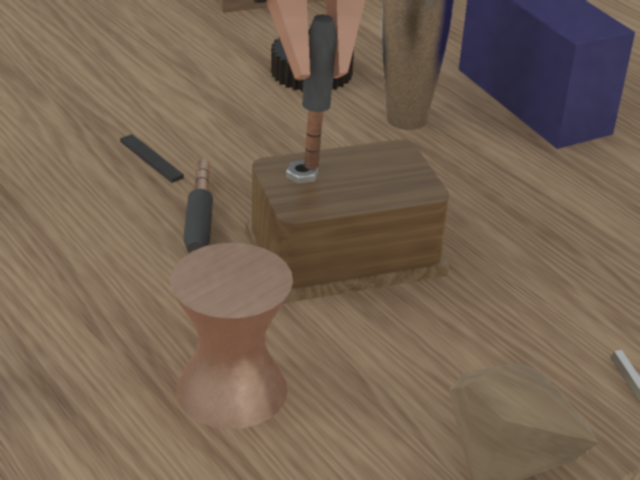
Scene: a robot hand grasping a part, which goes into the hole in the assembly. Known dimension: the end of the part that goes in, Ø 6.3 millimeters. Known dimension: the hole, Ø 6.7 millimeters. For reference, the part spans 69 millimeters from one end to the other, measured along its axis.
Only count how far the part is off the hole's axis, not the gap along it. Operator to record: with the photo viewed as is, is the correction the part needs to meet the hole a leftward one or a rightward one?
Leftward
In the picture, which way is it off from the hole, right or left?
right
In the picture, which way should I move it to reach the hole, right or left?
left
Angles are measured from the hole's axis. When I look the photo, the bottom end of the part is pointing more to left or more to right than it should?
left
